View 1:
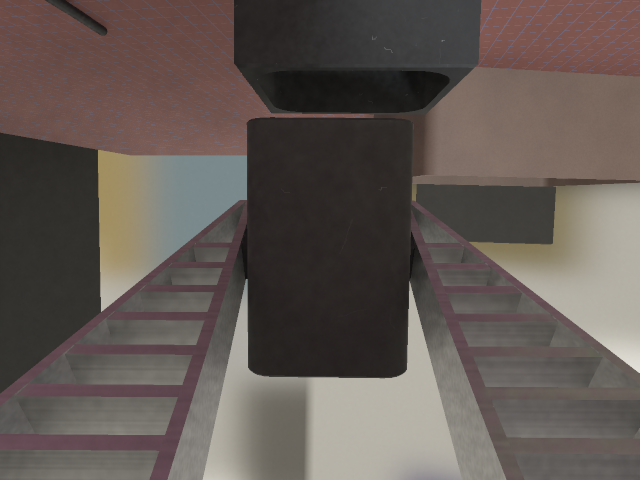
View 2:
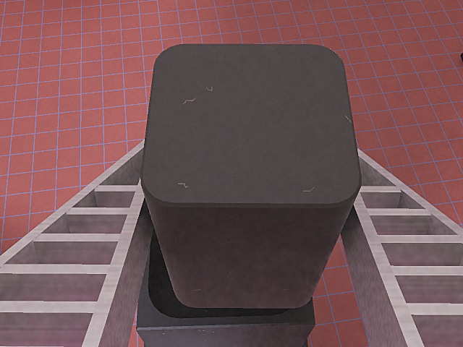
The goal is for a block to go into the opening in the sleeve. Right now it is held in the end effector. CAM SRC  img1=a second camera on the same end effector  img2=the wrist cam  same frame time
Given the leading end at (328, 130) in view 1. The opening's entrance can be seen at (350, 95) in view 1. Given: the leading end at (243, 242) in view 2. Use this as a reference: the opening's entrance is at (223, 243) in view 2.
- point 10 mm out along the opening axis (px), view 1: (349, 150)
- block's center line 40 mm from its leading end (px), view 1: (326, 347)
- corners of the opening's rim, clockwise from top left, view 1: (249, 70), (460, 70), (419, 113), (277, 112)
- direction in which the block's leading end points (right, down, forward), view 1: [0.01, -1.00, -0.09]
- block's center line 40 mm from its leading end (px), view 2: (249, 116)
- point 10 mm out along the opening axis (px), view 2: (223, 222)
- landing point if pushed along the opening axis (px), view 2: (242, 255)
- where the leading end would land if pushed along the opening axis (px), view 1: (329, 91)
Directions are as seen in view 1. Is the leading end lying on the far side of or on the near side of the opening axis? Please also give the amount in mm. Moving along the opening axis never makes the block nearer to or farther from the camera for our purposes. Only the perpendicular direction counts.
near side, 2.8 mm
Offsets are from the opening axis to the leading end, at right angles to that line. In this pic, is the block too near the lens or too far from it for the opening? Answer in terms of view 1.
Too near
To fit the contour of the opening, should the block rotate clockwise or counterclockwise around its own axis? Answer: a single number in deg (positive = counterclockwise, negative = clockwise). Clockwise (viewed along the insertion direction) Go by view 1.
2
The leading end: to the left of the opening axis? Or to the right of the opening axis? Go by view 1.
left
